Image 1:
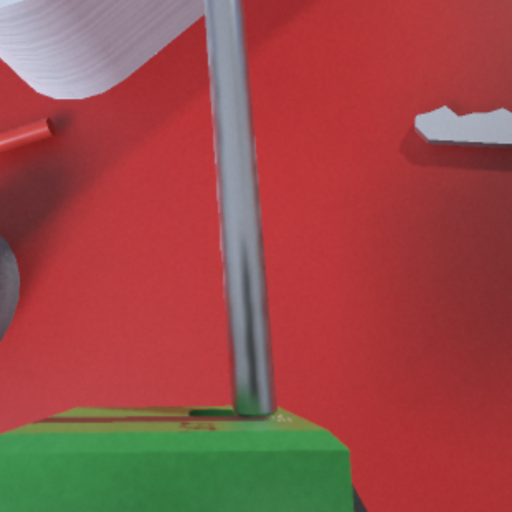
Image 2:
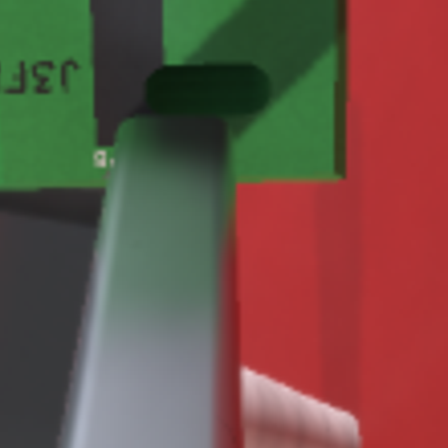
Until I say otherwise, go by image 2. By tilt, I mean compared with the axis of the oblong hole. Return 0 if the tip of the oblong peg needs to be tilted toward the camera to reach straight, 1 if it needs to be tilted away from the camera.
0
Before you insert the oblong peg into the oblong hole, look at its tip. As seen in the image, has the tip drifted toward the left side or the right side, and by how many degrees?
The right side, 3 degrees
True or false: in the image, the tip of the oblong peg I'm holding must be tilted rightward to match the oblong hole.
False
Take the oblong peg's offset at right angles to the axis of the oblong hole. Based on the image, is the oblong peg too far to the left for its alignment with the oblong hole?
Yes
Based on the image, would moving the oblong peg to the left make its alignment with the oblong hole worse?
Yes
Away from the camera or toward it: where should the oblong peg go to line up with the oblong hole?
Toward it
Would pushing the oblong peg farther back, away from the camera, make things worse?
Yes
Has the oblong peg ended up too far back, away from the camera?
Yes
